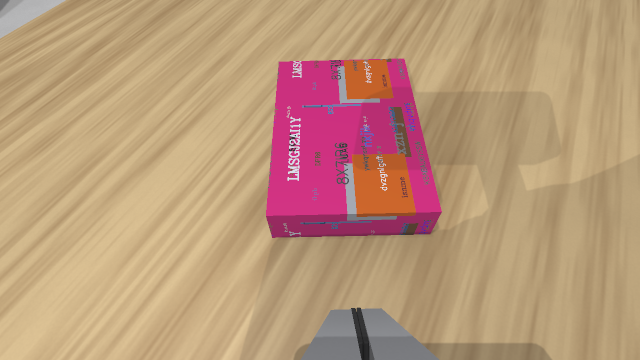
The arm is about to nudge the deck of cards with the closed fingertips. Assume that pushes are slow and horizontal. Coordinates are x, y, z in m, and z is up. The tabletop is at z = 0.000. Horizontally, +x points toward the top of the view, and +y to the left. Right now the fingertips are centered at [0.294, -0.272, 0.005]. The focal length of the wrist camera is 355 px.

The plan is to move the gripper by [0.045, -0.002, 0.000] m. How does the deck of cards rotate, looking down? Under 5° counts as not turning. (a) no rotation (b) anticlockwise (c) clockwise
a
